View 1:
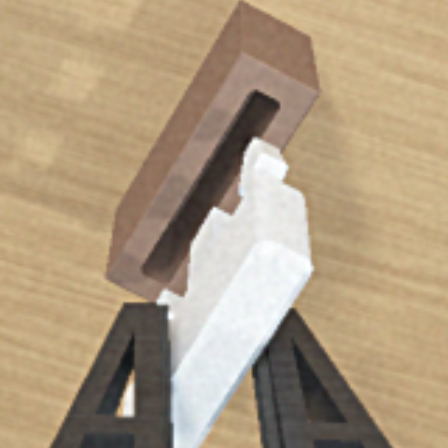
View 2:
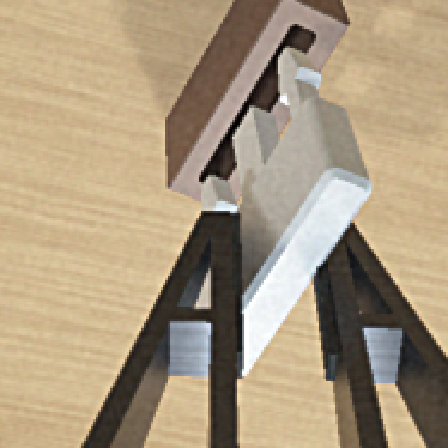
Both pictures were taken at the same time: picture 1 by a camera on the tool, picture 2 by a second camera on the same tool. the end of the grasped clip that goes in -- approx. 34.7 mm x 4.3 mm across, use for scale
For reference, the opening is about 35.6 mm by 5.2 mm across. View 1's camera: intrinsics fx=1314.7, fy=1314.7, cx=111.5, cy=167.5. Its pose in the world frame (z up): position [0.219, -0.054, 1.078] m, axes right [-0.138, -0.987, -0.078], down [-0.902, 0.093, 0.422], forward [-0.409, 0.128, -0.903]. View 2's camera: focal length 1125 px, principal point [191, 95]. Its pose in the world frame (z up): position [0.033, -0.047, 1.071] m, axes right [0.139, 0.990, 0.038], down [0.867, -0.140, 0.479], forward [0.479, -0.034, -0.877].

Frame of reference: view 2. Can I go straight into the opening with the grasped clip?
No. Swing the grasped clip's rear end 2 deg nearer to the camera, pivoting on its leading end. Shift the grasped clip 0.9 mm to the right and 2.3 mm further from the camera. Then guide it straight in.
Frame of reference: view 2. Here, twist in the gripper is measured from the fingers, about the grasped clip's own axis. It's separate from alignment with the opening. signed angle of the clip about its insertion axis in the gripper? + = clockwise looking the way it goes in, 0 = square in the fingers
+25°
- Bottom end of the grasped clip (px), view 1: [215, 230]
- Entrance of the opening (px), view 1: [208, 190]
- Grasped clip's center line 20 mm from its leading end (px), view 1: [212, 296]
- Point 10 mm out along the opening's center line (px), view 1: [207, 221]
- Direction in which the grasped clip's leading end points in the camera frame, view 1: [0.09, -0.39, 0.92]
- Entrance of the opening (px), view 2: [255, 110]
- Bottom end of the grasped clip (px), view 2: [253, 124]
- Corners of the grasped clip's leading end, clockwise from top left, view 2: [286, 45], [309, 55], [222, 197], [200, 189]
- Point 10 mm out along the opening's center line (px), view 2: [260, 139]
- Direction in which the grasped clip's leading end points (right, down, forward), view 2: [-0.05, -0.51, 0.86]
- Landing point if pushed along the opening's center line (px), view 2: [248, 99]
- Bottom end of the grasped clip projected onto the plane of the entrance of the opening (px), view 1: [216, 203]
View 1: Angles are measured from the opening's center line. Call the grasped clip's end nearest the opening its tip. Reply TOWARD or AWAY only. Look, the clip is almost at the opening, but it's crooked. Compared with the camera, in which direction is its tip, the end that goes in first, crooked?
AWAY
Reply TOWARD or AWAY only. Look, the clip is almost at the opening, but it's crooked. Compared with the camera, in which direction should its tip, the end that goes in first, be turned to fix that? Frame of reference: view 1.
TOWARD
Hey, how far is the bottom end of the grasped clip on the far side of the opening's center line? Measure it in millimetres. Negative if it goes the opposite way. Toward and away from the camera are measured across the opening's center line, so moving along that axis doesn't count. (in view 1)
2.2
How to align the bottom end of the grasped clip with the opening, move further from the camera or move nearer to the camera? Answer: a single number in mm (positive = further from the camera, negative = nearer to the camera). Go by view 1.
-2.2
